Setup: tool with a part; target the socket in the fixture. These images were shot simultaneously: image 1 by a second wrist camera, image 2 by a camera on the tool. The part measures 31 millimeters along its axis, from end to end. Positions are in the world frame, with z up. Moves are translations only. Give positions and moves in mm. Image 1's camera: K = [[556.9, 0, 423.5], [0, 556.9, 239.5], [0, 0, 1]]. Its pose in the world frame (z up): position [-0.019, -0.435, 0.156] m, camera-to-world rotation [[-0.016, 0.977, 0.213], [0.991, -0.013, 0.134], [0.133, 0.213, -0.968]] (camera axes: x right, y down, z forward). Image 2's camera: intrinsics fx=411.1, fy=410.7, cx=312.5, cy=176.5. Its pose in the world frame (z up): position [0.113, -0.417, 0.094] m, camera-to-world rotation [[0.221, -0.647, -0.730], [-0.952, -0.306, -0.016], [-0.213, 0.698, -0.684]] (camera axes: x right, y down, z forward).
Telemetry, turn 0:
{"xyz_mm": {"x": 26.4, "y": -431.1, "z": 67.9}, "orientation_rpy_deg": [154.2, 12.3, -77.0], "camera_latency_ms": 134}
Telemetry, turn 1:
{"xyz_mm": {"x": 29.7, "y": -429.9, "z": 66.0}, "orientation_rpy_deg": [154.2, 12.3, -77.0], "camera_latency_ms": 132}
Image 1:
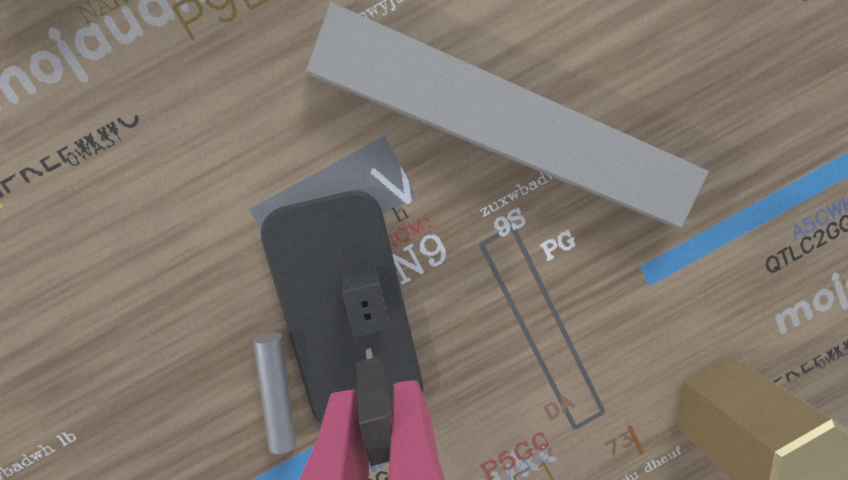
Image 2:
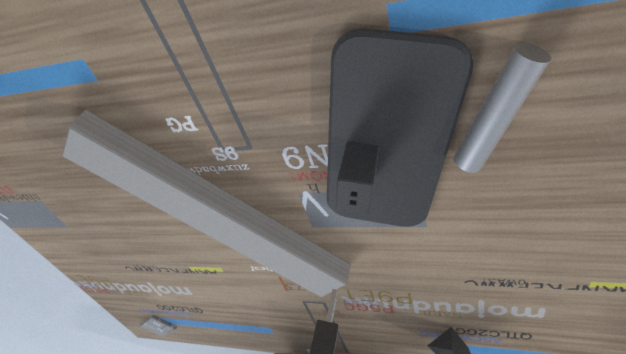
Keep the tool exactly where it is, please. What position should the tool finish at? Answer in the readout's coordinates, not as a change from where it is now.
{"x": 29.7, "y": -429.9, "z": 66.0}
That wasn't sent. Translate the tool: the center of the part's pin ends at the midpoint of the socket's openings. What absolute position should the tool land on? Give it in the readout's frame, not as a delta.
{"x": 29.7, "y": -429.9, "z": 36.6}
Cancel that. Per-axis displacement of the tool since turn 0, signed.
{"x": 3.3, "y": 1.2, "z": -1.9}
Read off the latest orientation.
[154.2, 12.3, -77.0]
